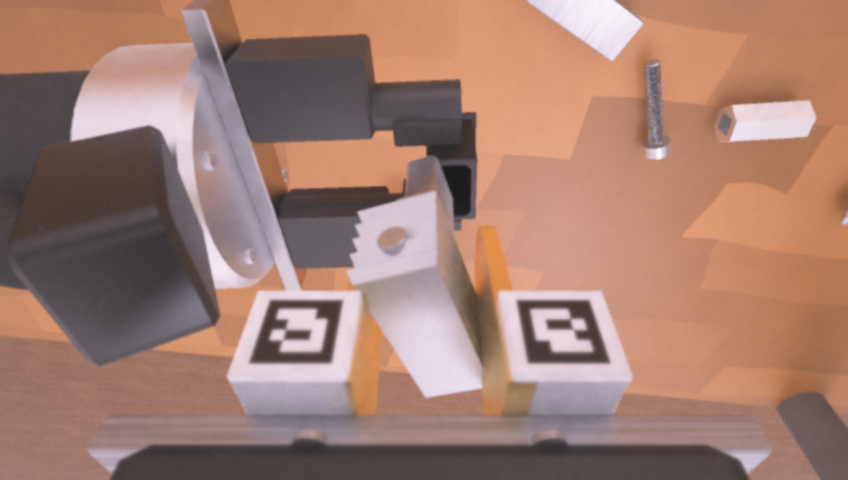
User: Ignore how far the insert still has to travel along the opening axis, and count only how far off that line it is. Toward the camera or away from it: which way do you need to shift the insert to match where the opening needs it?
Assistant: Away
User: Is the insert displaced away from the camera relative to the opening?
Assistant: No
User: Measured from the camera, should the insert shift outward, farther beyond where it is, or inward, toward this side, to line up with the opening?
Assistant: Outward
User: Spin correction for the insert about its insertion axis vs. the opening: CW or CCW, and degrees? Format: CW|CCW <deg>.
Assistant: CW 16
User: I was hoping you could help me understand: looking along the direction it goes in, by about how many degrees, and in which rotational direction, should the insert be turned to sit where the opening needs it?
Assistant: 16° clockwise
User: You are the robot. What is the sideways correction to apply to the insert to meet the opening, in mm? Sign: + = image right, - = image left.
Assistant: +6.6 mm
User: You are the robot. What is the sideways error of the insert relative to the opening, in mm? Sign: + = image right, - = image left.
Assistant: -6.6 mm
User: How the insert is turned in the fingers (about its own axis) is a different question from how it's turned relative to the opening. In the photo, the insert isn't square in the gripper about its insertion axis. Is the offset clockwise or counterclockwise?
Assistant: Counterclockwise
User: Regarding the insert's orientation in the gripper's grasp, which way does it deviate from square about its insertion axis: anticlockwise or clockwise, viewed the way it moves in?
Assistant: Anticlockwise
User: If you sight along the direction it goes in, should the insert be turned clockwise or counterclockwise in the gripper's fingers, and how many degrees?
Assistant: Clockwise, 18 degrees
